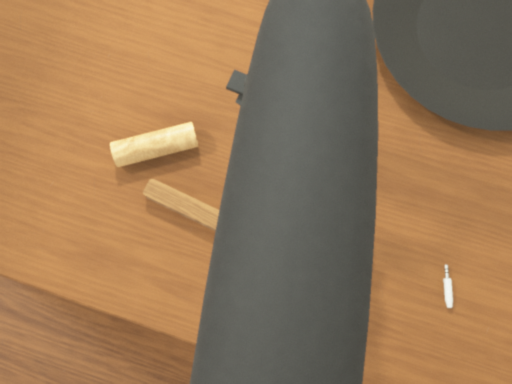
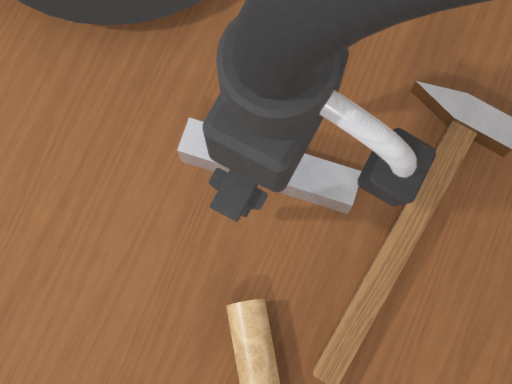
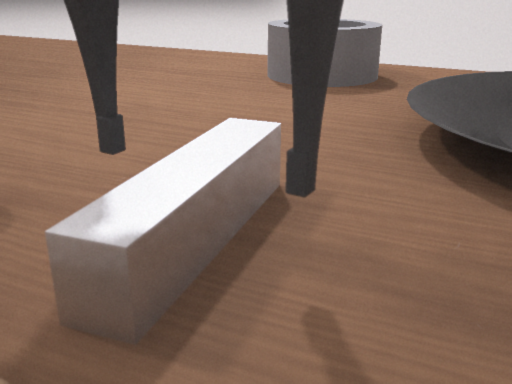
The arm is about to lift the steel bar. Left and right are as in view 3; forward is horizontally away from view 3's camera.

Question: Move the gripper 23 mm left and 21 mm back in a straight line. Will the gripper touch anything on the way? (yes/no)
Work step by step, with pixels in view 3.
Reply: Path of the gripper's tip: (197, 169) to (120, 191)
Height above the table: 29 mm to 29 mm
Nothing is in the way.
Answer: no
